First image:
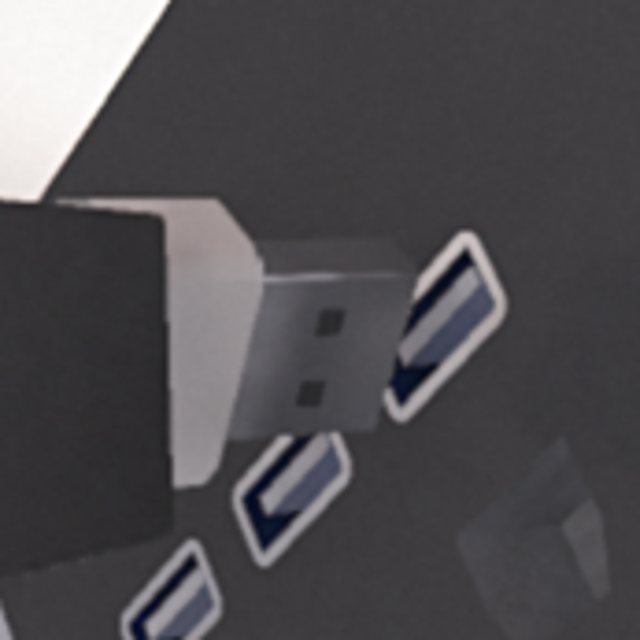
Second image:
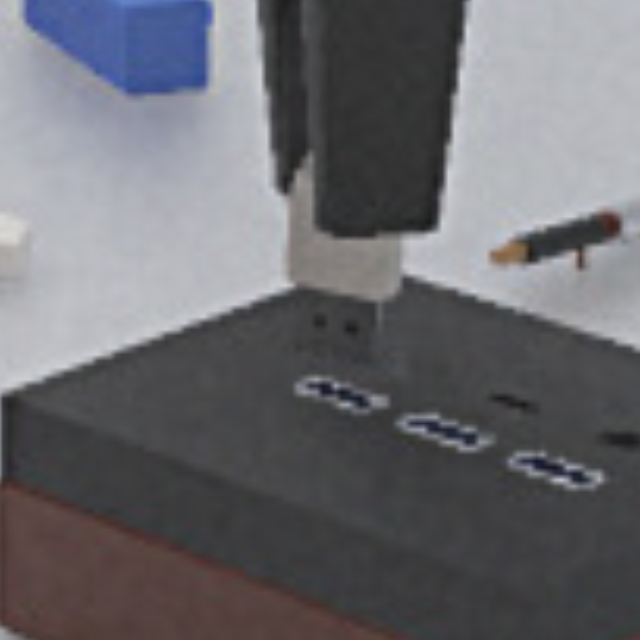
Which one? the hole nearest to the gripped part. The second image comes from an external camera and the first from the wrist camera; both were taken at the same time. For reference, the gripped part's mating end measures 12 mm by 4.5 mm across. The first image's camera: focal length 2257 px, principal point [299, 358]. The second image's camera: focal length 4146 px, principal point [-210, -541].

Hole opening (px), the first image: [433, 328]
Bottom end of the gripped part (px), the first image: [384, 335]
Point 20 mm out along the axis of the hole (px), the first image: [178, 342]
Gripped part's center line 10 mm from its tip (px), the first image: [243, 341]
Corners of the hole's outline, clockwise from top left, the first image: [468, 242], [498, 306], [399, 411], [372, 349]
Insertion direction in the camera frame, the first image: [0.81, -0.05, 0.59]
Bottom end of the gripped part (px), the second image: [337, 351]
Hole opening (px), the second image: [339, 394]
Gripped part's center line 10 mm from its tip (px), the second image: [341, 293]
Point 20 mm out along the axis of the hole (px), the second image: [343, 269]
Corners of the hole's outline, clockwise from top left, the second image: [297, 387], [318, 379], [382, 402], [361, 410]
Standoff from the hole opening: 6.0 mm
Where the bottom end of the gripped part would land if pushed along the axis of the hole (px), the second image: [336, 389]
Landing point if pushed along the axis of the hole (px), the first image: [456, 331]

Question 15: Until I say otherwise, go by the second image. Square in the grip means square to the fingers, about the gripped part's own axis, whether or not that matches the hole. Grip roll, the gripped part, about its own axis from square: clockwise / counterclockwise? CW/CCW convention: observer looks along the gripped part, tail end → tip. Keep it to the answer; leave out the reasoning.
Clockwise

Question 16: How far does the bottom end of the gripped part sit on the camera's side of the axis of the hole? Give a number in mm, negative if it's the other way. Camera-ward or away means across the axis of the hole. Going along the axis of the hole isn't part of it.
-2.3

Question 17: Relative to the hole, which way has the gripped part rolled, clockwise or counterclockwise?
Counterclockwise

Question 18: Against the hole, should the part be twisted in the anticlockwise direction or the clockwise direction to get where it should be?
clockwise

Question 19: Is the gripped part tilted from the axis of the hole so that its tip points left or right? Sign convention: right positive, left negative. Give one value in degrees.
-2

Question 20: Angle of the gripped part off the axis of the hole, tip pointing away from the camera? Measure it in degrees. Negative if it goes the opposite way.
+8

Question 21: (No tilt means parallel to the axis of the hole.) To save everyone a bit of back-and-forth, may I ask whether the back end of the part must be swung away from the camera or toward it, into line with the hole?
Away
